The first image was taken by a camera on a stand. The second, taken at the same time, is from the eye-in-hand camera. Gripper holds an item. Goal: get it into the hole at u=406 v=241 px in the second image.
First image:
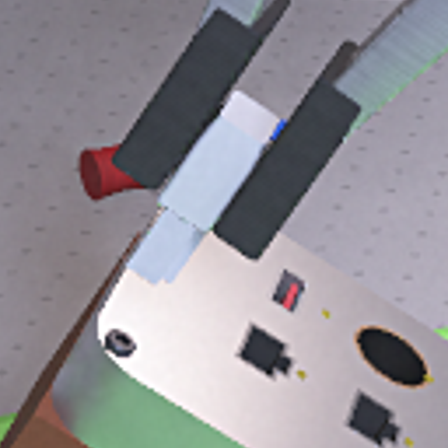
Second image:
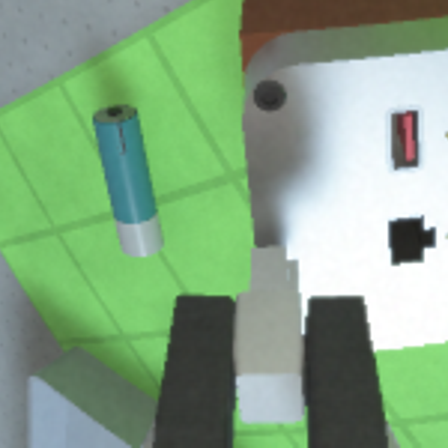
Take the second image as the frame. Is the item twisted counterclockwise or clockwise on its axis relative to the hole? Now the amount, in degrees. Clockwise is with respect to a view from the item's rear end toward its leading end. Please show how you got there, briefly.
Across its leading end, its midline runs from [247, 269] to [293, 268]
Matched to the hole, that would run from [247, 270] to [293, 267]
So it's rolled about 1° clockwise
Answer: 1 deg clockwise
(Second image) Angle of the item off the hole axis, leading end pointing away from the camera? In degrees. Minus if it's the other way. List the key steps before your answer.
Leading end at [270, 269]
30 mm back along its center line: [270, 372]
If it were straight, that would be at [270, 372]
The difference has a component of 0.0 px towards the camera
At about 4.01 px/mm, that's 0.0 / 4.01 = 0.0 mm
Its rear end leans asin(0.0 / 30) = 0° that way
Answer: 0
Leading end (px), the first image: [148, 263]
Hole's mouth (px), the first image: [262, 351]
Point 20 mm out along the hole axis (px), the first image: [318, 273]
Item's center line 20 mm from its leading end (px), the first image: [204, 183]
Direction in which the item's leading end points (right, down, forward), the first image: [-0.56, 0.76, 0.32]
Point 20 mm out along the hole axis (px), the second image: [423, 302]
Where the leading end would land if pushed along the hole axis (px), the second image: [270, 258]
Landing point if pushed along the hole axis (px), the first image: [138, 277]
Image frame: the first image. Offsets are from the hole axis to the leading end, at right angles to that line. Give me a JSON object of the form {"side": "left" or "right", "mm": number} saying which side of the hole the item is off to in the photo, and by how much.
{"side": "left", "mm": 26.6}
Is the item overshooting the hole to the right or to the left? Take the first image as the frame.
left
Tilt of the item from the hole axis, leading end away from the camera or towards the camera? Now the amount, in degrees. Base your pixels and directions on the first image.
0 deg
